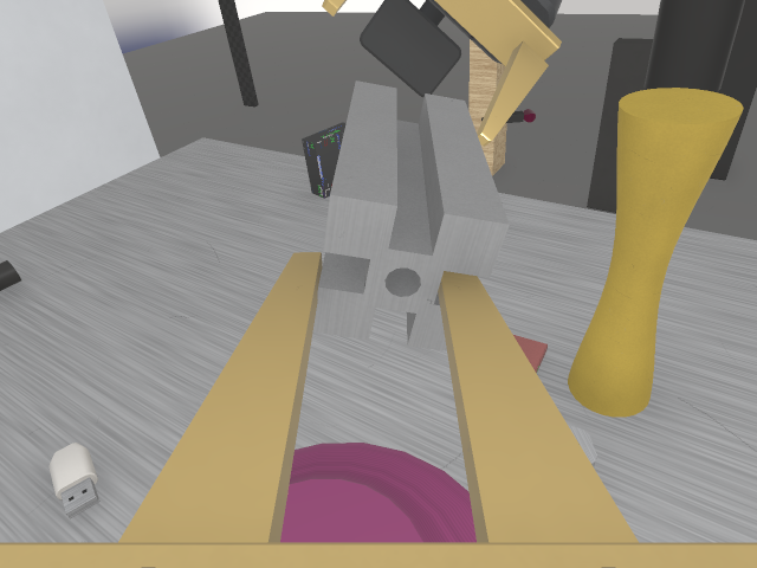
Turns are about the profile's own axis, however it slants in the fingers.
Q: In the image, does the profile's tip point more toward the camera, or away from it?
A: away

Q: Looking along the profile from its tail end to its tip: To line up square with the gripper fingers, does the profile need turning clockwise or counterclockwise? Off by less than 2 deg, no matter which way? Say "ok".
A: counterclockwise
